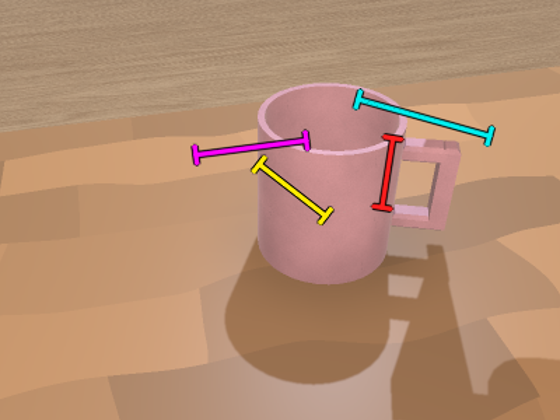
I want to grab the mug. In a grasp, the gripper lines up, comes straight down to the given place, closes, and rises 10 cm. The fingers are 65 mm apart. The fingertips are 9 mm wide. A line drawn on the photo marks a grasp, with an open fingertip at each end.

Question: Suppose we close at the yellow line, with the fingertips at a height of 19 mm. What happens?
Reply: It's held firmly, and lifts cleanly.
